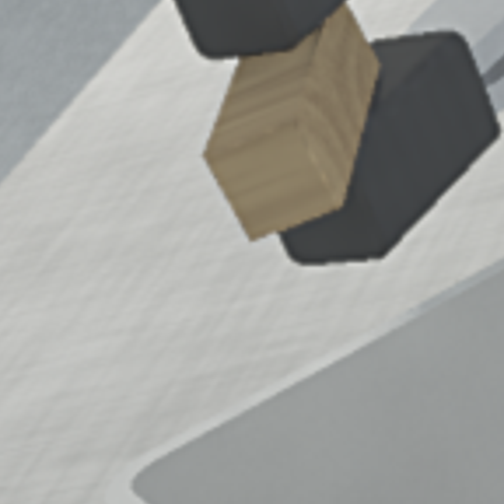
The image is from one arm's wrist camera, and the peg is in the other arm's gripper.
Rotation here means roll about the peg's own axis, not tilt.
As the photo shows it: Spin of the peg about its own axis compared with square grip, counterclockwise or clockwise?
Counterclockwise
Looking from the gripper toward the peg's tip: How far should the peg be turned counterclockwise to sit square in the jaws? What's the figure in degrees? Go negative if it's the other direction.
+5
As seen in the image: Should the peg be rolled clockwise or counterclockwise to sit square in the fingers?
Clockwise
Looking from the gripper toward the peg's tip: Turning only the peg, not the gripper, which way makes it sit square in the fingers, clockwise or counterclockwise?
Counterclockwise
